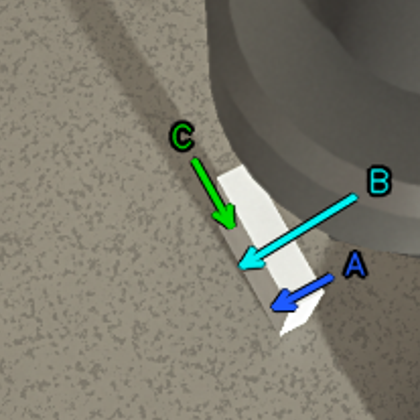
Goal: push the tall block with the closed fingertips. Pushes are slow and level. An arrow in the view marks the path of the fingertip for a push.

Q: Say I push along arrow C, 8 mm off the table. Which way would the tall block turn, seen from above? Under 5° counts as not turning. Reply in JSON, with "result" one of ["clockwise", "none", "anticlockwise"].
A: {"result": "none"}
